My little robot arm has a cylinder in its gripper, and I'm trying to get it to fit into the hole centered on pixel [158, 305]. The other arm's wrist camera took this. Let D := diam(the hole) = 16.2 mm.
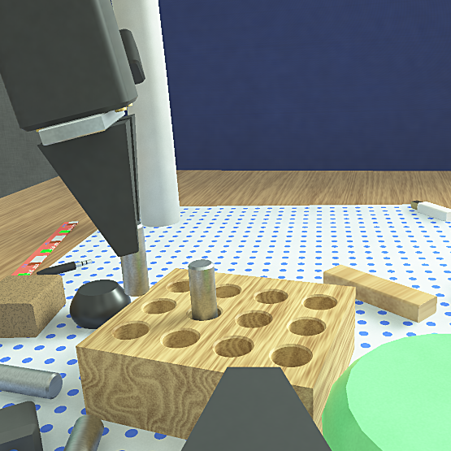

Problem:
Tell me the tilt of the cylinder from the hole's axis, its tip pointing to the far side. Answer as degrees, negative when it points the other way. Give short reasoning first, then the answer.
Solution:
If it were straight, the cylinder would be seen about 66° from end-on
It's seen about 64° from end-on
Its tail end leans 66 - 64 = 2° to the near side, so its tip points to the far side
Answer: 2
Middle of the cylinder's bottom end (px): [137, 292]
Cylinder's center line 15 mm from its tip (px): [134, 264]
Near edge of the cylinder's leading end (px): [137, 296]
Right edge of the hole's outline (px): [174, 303]
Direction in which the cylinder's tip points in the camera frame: [0.03, 0.95, 0.32]
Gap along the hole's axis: 8.6 mm
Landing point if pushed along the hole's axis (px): [138, 307]
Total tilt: 2°
